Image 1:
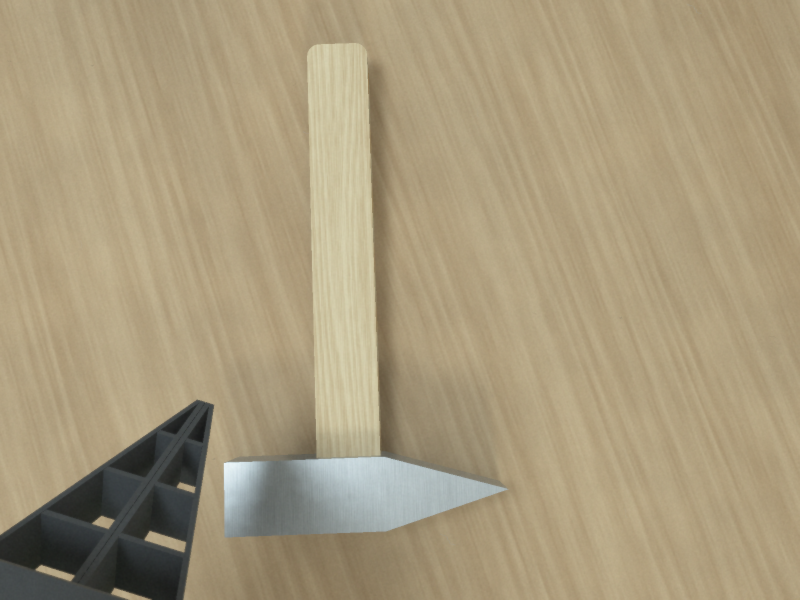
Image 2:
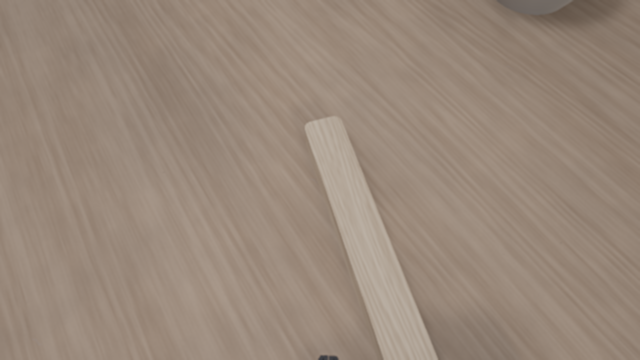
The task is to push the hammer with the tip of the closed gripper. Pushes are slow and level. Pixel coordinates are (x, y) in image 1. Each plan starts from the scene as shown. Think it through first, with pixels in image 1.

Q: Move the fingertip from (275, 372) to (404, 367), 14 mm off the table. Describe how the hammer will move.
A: Center of mass: (341, 466)
Looking along the push, its line passes 39 mm left of the center of mass.
Pushing on the left turns it clockwise.
Answer: It slides, and turns clockwise by about 40° (seen from above).

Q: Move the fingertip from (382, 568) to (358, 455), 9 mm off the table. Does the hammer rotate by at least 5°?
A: Center of mass: (341, 466)
Looking along the push, its line passes 7 mm right of the center of mass.
Pushing on the right turns it counterclockwise.
Answer: Yes

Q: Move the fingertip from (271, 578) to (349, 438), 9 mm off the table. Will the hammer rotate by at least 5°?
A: Center of mass: (341, 466)
Looking along the push, its line passes 3 mm left of the center of mass.
The fingertip meets that side 31° from head-on, so it slides along it, and the force ends up left of the center of mass.
That turns it clockwise.
Answer: Yes.

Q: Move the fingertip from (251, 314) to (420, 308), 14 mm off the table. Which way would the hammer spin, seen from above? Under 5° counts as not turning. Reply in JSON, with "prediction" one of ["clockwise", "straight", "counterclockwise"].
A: Center of mass: (341, 466)
Looking along the push, its line passes 63 mm left of the center of mass.
Pushing on the left turns it clockwise.
Answer: {"prediction": "clockwise"}

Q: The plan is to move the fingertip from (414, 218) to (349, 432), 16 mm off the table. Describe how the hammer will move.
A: Center of mass: (341, 466)
Looking along the push, its line passes 1 mm right of the center of mass.
The fingertip meets that side 71° from head-on, so it slides along it, and the force ends up right of the center of mass.
That turns it counterclockwise.
Answer: It slides, and turns counterclockwise by about 25° (seen from above).

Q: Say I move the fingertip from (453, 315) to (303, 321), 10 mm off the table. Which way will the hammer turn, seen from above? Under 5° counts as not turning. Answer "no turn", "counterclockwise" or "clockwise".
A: Center of mass: (341, 466)
Looking along the push, its line passes 60 mm right of the center of mass.
Pushing on the right turns it counterclockwise.
Answer: counterclockwise

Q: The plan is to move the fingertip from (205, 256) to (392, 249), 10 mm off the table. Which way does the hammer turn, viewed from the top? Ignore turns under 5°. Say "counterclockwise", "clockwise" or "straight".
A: Center of mass: (341, 466)
Looking along the push, its line passes 89 mm left of the center of mass.
Pushing on the left turns it clockwise.
Answer: clockwise

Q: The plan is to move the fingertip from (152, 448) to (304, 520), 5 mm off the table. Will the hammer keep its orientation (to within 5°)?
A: Center of mass: (341, 466)
Looking along the push, its line passes 27 mm right of the center of mass.
Pushing on the right turns it counterclockwise.
Answer: No.
